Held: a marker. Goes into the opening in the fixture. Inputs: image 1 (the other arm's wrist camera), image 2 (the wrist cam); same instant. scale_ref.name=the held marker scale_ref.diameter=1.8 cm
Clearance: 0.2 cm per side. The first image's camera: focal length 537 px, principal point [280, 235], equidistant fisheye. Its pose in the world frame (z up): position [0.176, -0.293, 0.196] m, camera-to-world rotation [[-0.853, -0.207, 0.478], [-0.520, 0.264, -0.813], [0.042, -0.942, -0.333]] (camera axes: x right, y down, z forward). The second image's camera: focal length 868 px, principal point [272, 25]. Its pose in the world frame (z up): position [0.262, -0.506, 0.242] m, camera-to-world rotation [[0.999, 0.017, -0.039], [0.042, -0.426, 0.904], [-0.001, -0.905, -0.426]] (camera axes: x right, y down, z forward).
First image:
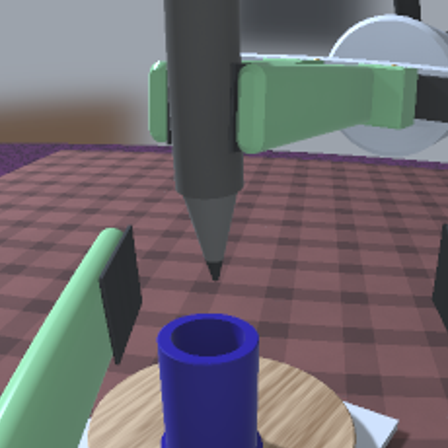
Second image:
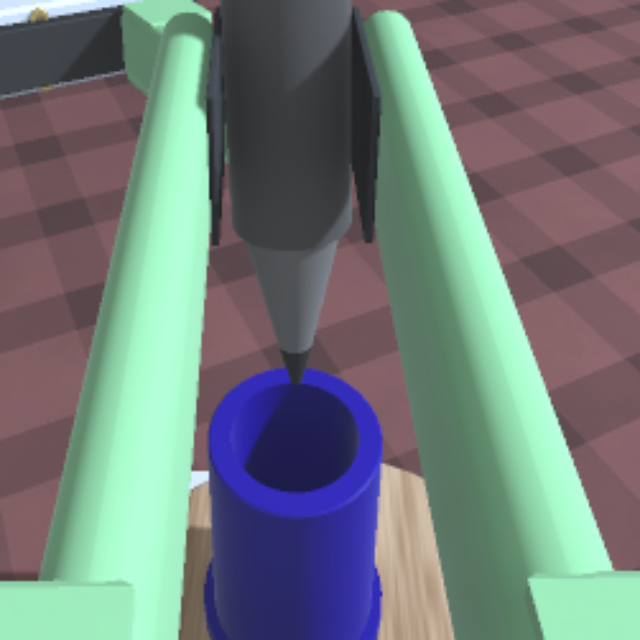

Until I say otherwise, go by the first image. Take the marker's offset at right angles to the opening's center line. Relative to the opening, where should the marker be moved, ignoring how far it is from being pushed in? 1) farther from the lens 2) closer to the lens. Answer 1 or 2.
2

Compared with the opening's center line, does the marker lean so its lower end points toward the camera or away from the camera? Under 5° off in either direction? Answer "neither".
Away

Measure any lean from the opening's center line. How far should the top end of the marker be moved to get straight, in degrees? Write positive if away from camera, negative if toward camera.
+7.8°
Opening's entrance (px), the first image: [208, 336]
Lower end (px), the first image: [215, 279]
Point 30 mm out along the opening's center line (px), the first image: [206, 240]
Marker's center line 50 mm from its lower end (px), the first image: [205, 106]
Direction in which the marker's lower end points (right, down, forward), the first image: [0.00, 0.89, 0.46]
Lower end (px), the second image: [296, 380]
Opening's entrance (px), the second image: [294, 434]
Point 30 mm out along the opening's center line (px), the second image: [296, 299]
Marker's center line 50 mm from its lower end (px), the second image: [287, 86]
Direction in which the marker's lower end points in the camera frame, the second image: [0.03, 0.96, 0.29]
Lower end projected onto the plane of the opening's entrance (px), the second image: [295, 454]
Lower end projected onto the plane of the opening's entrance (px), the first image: [216, 330]
